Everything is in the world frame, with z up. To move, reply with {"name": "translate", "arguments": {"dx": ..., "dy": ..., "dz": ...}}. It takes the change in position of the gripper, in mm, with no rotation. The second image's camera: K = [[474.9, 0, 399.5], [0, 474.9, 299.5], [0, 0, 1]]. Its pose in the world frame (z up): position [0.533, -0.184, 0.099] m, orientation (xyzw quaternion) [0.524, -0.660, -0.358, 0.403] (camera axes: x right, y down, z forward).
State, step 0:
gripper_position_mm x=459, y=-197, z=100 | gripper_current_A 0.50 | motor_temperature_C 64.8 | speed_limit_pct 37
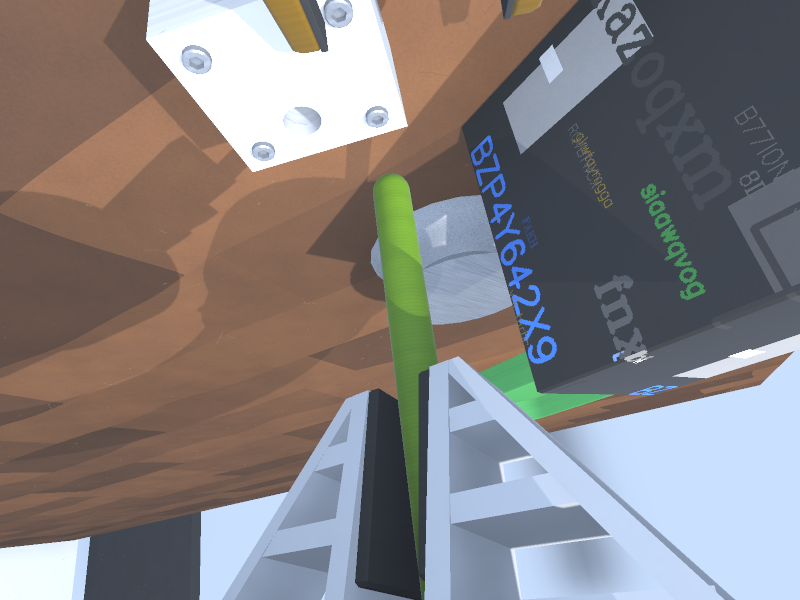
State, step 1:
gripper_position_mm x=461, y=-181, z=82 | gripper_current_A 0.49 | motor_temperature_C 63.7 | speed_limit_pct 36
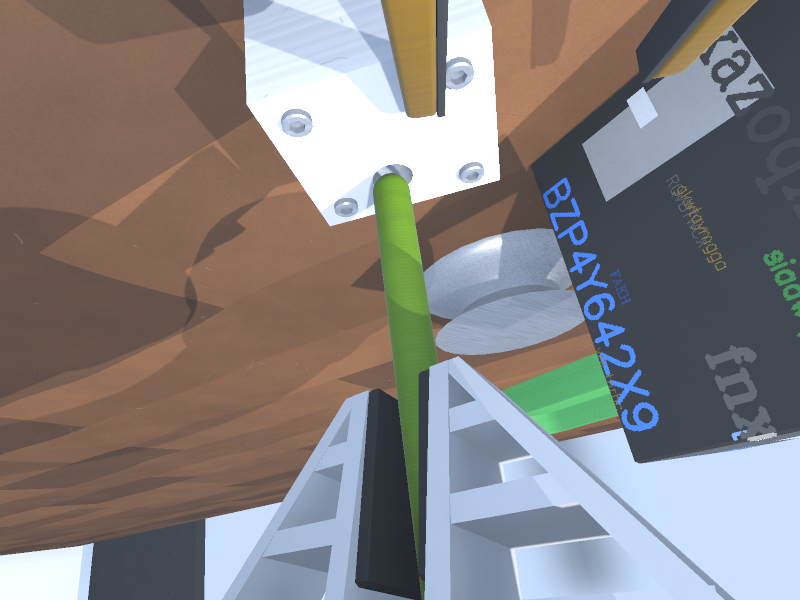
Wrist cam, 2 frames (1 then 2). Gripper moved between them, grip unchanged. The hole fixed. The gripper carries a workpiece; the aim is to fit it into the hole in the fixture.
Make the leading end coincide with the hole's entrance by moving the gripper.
{"name": "translate", "arguments": {"dx": 0, "dy": -1, "dz": 0}}

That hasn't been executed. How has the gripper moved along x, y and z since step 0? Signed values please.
x=2, y=16, z=-18
